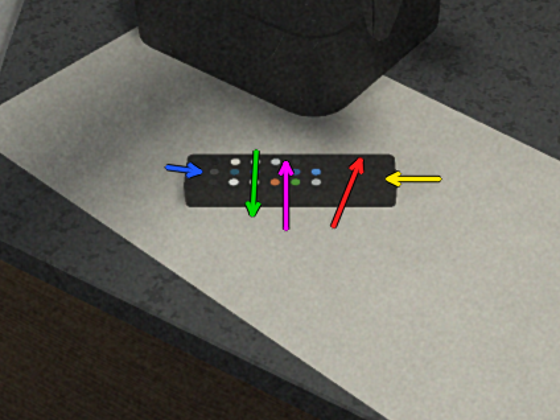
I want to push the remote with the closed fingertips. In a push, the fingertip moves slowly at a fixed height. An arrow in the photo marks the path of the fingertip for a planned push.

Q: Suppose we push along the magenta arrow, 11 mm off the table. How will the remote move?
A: It slides, and turns clockwise by about 30° (seen from above).
